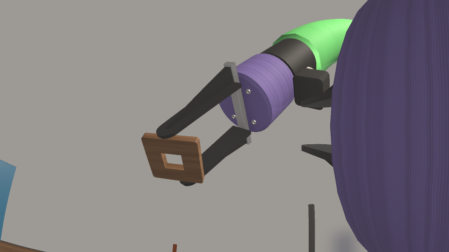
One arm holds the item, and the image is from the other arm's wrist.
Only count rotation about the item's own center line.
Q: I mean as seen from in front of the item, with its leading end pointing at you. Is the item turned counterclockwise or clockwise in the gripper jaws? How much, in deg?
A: Clockwise, 11°

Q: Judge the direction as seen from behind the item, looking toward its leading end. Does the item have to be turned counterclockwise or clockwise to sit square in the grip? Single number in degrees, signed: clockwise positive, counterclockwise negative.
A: 11

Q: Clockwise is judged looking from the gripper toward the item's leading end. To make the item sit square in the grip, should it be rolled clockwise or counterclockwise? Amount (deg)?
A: Clockwise, 11°

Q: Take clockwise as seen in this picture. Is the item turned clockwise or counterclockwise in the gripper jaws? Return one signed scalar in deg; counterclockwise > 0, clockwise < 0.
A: -11
